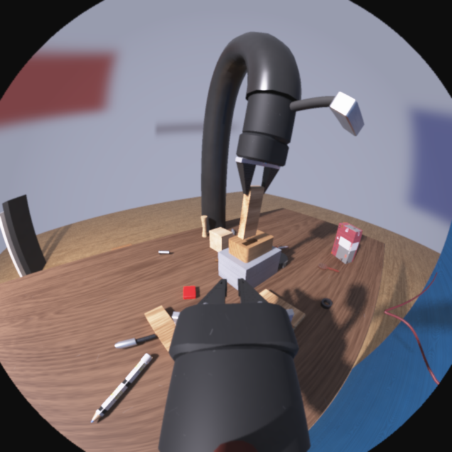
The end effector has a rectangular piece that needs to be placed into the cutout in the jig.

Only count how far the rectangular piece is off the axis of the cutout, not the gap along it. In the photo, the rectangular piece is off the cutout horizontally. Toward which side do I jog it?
The right side

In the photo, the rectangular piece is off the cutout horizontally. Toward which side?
The left side

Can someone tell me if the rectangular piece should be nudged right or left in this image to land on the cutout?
It should be nudged right.

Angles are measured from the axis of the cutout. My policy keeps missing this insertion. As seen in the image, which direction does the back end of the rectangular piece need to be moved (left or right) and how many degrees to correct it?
Left, 6 degrees
